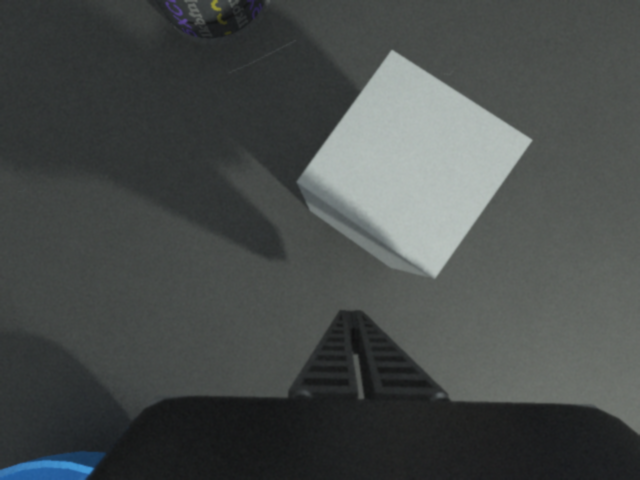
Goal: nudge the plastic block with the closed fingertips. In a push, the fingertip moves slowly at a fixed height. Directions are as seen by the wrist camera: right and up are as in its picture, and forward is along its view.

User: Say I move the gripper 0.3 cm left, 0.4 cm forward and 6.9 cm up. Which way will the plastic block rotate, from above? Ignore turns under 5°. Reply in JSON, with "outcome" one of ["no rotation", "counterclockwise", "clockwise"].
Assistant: {"outcome": "clockwise"}
